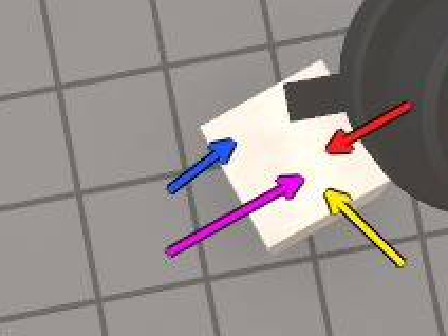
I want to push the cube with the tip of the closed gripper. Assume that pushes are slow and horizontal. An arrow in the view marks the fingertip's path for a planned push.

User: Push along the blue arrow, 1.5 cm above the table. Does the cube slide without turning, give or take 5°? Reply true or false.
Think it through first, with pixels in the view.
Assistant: The push goes from (171, 189) to (230, 143).
In the view, it goes mostly right.
The center of mass is at (295, 163).
The push's line passes above the center of mass.
Pushing right, above the center of mass, turns it clockwise.
Answer: false
